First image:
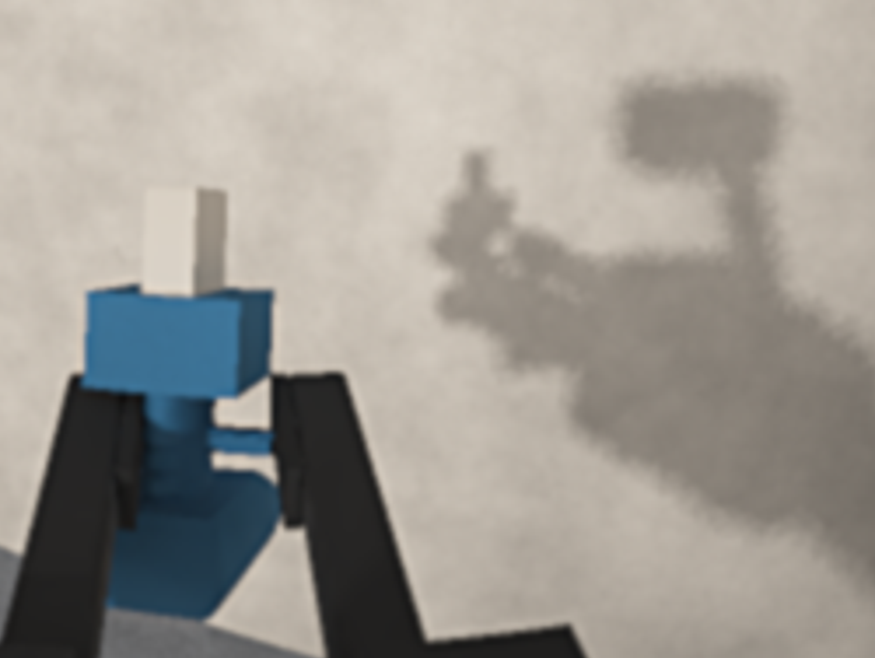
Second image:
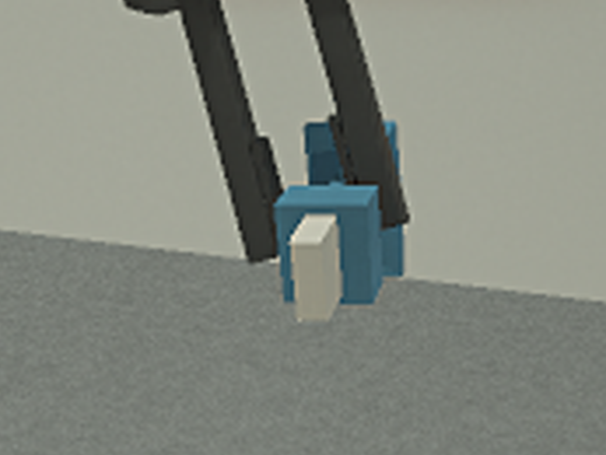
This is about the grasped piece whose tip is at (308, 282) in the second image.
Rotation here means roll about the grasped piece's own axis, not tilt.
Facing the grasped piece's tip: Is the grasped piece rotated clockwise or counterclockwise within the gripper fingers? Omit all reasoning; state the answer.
Clockwise
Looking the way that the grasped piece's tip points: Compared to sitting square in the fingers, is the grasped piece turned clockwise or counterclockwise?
Counterclockwise
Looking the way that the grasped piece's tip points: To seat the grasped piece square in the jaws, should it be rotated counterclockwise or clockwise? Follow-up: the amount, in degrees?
Clockwise, 15°
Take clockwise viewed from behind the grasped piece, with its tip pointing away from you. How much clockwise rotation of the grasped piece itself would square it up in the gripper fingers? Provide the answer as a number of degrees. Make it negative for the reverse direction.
15
